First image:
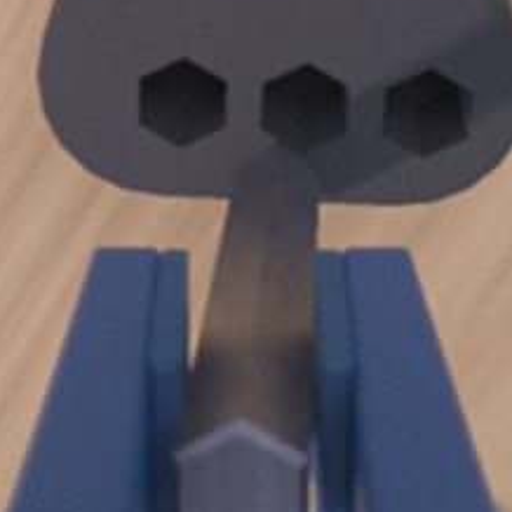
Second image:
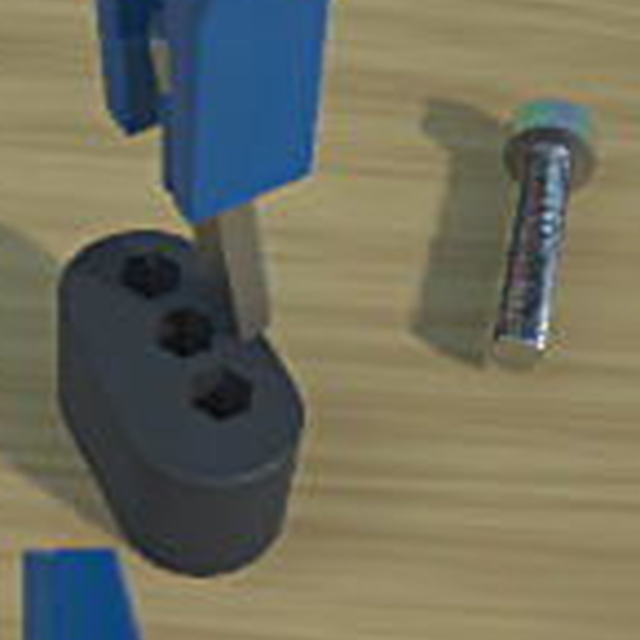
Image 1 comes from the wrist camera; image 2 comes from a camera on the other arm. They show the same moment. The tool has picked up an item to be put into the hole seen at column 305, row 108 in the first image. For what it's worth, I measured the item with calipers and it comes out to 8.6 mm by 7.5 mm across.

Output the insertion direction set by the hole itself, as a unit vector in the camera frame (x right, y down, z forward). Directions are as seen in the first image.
[0.00, -0.32, 0.95]
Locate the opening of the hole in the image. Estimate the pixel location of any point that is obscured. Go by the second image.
(185, 332)
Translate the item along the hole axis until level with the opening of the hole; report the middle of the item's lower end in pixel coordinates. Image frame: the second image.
(241, 327)
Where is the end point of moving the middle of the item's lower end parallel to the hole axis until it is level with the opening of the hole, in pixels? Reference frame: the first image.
(277, 178)
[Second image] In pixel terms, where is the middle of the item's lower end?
(242, 316)
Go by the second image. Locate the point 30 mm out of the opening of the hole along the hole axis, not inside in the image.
(200, 172)
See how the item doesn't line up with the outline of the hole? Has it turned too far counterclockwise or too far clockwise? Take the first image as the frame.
counterclockwise
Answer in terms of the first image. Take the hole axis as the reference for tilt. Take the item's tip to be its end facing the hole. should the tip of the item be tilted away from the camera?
no
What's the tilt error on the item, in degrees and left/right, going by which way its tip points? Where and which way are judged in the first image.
2° right
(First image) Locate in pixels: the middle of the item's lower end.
(277, 192)
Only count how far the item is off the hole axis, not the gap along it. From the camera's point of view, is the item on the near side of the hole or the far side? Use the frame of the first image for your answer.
The far side.
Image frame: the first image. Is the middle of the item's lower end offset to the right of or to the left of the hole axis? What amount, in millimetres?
left, 2.7 mm
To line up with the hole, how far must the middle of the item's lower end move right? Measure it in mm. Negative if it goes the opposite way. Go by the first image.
2.7
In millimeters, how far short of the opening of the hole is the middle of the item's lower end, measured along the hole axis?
2.4 mm
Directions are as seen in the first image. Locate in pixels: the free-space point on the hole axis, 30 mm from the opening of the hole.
(315, 297)
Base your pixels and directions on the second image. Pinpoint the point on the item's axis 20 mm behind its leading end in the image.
(227, 231)
